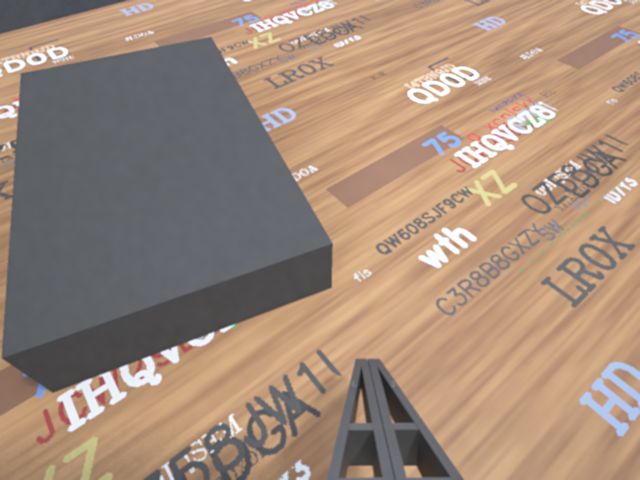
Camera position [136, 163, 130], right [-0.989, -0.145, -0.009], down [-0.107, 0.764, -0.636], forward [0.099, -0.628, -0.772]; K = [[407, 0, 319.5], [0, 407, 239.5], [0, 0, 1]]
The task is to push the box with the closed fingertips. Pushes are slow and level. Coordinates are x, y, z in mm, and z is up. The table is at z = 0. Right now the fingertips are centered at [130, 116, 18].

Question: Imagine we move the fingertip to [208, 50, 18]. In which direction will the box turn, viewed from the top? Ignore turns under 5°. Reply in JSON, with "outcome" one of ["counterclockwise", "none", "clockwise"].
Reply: {"outcome": "none"}
